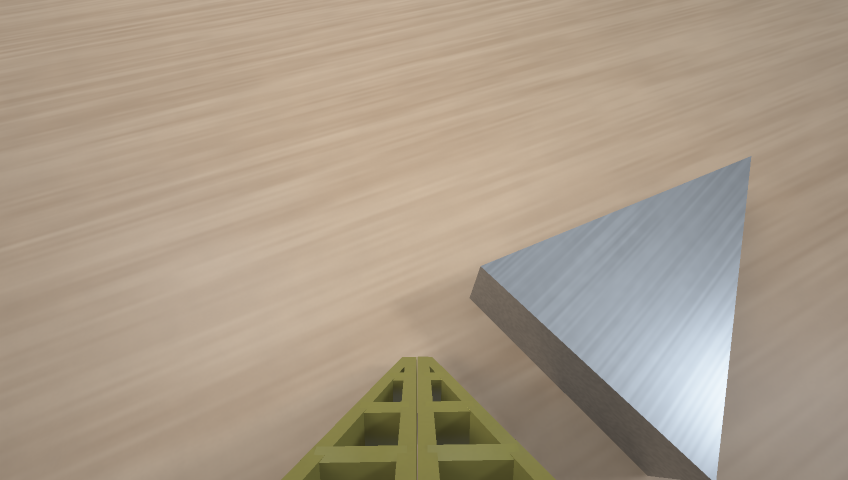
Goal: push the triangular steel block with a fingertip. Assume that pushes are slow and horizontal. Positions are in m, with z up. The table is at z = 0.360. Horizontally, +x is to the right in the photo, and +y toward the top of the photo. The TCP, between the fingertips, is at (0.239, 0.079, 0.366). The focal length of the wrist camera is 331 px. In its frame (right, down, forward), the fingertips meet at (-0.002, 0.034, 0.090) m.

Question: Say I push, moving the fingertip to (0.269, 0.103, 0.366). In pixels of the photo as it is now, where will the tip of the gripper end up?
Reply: (513, 286)

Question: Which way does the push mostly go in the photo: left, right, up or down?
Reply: right

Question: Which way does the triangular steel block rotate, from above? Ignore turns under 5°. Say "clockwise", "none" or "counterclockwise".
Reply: clockwise
